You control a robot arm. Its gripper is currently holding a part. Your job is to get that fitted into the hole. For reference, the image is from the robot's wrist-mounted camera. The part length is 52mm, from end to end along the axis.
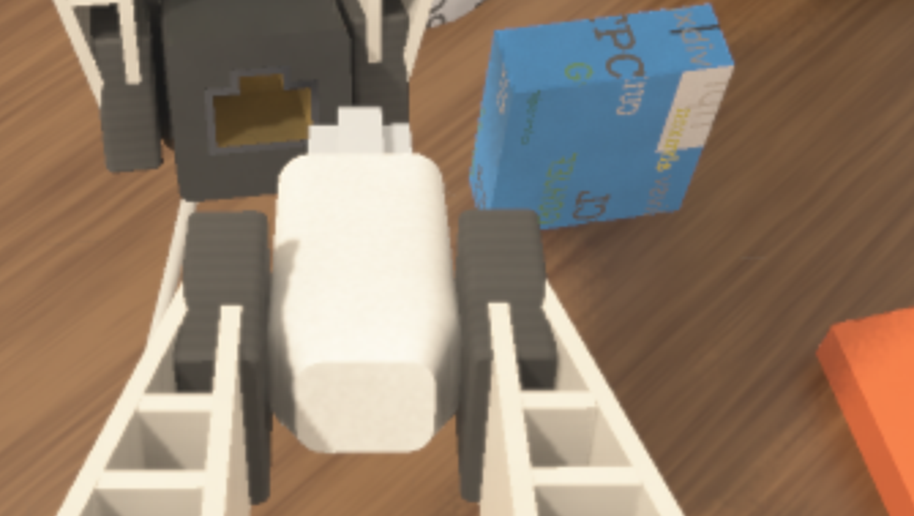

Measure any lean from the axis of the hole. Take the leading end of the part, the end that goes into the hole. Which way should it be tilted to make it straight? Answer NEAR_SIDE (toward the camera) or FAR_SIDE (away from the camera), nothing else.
NEAR_SIDE

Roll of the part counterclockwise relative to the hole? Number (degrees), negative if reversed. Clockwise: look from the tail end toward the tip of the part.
-1

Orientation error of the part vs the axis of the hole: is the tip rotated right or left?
right

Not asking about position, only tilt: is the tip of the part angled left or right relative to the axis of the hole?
right

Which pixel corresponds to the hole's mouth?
[263, 117]

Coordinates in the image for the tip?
[359, 149]

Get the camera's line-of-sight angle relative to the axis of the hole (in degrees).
25 degrees

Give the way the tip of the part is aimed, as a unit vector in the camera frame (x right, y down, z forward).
[-0.01, -0.49, 0.87]

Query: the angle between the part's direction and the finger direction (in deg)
14 degrees

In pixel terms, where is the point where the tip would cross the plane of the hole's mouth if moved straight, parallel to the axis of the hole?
[344, 108]

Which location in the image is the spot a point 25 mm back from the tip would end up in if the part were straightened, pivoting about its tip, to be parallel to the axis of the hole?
[397, 255]
